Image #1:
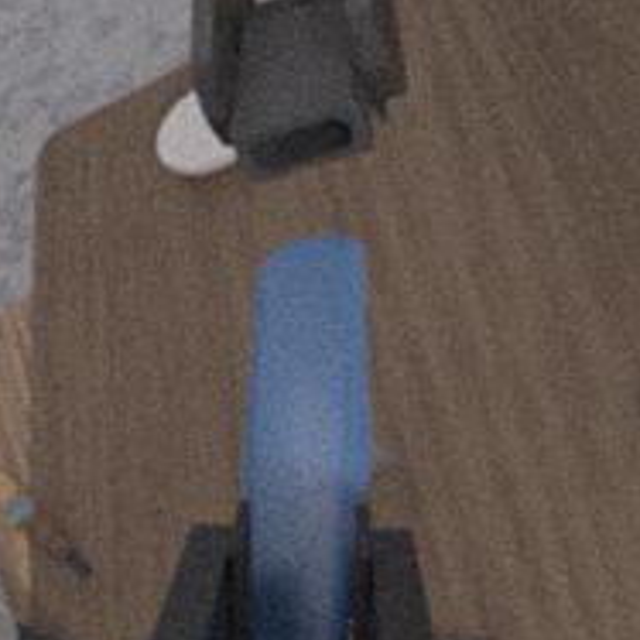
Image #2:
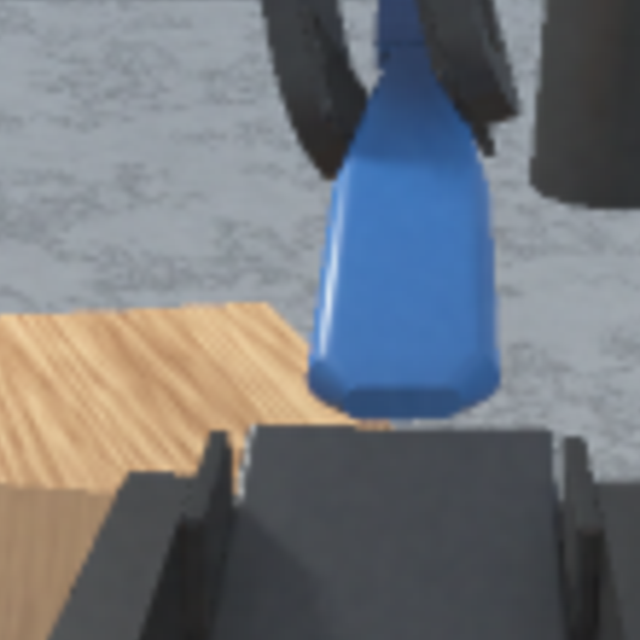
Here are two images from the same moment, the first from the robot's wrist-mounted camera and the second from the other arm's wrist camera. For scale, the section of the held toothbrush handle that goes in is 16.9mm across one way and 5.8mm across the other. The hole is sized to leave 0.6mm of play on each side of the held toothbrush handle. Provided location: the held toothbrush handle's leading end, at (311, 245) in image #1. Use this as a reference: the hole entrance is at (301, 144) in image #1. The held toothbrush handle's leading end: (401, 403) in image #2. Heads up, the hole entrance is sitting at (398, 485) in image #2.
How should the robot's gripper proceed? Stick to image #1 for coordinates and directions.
Roll the held toothbrush handle 2° counterclockwise, as seen from its tail end. Move the held toothbrush handle 2.1 mm left and 4.4 mm closer to the camera. Then push it straight in.
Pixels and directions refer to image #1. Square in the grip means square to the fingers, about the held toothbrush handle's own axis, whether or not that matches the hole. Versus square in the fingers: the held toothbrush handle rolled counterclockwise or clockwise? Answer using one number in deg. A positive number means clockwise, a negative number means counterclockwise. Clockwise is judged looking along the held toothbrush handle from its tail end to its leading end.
-20
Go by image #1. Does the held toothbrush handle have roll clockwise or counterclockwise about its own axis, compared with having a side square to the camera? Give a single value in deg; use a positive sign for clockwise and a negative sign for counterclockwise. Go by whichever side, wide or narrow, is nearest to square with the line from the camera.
-21
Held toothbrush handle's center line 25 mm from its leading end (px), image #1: (308, 369)
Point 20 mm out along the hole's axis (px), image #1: (298, 226)
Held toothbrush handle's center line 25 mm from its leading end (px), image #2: (407, 270)
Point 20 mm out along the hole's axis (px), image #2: (404, 354)
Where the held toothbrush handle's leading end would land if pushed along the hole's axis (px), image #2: (395, 536)
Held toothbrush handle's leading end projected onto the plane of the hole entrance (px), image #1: (313, 164)
